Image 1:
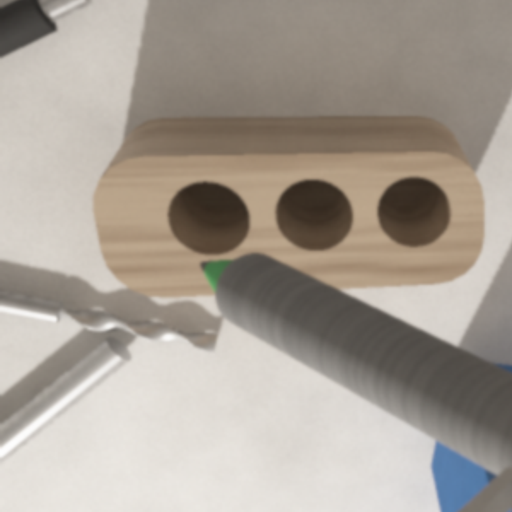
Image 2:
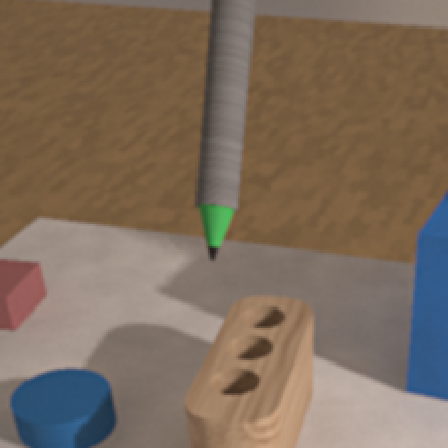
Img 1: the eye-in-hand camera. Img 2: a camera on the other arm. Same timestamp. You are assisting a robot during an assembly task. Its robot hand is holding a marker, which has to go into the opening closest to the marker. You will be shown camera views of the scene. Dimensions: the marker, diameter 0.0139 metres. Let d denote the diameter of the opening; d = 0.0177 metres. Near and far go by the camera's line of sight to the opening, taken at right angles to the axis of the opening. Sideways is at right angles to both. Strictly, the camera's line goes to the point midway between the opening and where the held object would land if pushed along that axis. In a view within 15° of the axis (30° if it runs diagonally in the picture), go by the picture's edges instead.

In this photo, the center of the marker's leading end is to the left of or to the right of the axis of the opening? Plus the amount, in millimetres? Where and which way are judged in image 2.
4 mm left

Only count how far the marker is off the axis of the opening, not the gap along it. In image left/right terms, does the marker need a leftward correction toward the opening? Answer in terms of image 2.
No

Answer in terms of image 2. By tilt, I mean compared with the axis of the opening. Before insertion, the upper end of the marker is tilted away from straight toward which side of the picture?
Right

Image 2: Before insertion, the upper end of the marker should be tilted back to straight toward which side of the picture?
Left

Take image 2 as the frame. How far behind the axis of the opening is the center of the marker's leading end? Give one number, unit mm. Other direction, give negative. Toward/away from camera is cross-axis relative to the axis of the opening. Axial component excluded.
4

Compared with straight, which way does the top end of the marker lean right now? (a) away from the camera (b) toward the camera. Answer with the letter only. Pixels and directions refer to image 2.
a

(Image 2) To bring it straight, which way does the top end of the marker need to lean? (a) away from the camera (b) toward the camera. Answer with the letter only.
b
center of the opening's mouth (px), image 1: x=209, y=218
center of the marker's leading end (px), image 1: x=203, y=264
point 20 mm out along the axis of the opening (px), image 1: x=201, y=248
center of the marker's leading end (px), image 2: x=212, y=260
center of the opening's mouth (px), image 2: x=234, y=381
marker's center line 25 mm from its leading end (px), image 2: x=218, y=181
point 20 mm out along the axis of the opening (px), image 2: x=231, y=332
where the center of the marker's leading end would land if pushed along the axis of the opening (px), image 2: x=222, y=375
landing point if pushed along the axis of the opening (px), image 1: x=220, y=195
